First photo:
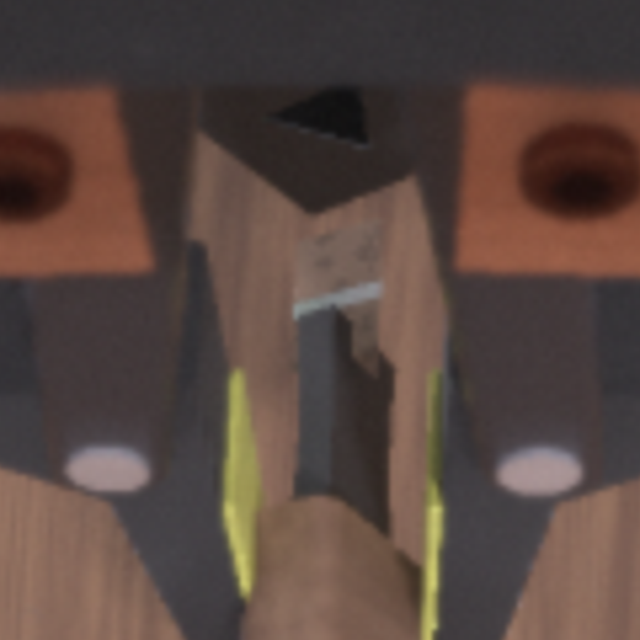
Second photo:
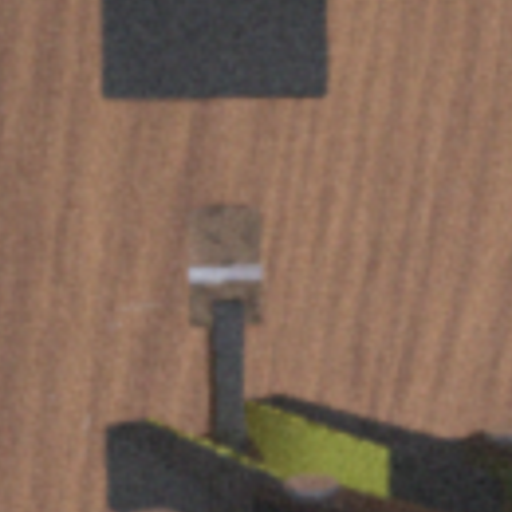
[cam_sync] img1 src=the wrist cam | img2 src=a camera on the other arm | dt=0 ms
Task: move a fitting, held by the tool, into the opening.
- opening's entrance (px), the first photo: (330, 115)
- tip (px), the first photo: (352, 242)
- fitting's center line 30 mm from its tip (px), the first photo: (341, 573)
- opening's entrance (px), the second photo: (218, 99)
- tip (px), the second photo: (221, 206)
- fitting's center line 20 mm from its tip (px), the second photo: (225, 386)
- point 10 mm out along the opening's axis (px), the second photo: (220, 194)
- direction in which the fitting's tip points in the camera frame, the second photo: [-0.01, -1.00, -0.02]
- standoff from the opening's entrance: 11 mm
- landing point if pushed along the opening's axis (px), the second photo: (220, 99)
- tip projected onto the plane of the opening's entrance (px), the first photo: (355, 136)
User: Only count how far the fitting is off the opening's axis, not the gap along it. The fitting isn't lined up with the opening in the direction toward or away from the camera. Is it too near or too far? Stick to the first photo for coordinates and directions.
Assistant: Too far
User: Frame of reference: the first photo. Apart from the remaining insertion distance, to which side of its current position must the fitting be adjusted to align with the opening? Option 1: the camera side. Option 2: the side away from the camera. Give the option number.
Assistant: 1
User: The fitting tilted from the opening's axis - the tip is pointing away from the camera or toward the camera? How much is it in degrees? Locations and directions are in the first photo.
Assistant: 0°
